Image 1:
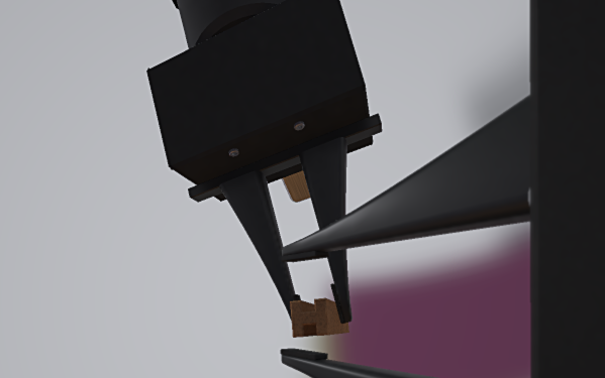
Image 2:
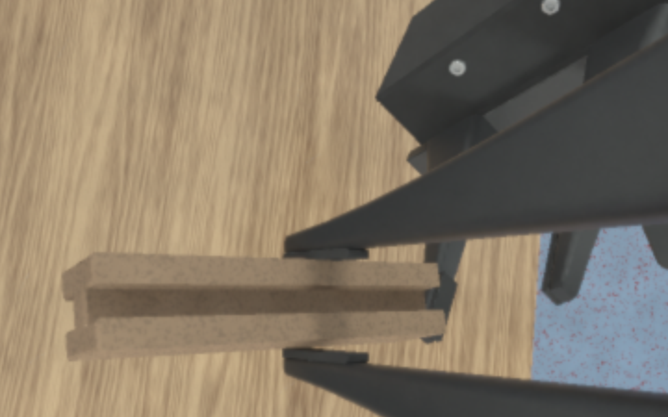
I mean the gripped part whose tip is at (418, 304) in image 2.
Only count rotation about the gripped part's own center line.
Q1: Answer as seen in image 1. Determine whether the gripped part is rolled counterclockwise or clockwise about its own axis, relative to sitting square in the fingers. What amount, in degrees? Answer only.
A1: 10° clockwise
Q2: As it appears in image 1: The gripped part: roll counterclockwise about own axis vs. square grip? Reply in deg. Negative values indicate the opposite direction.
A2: -10
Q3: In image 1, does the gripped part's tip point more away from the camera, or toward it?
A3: toward
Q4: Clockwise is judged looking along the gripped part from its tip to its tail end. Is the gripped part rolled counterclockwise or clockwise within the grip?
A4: clockwise
